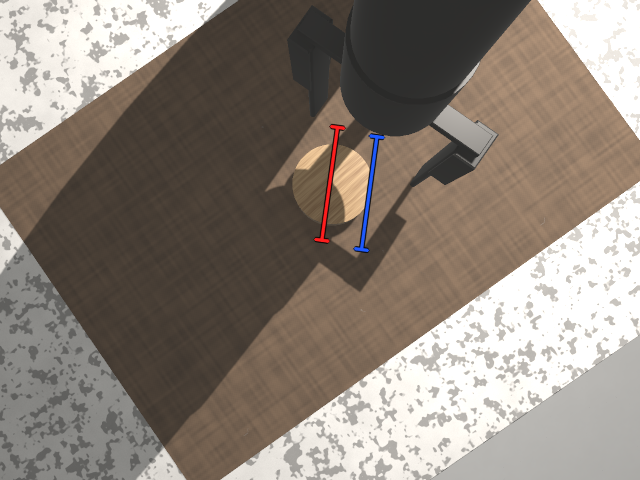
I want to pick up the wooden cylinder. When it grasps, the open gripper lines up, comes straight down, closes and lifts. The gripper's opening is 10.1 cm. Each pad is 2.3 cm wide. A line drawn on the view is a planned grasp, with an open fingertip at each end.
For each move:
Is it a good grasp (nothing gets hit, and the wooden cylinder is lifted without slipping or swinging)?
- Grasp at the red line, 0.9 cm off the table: Yes.
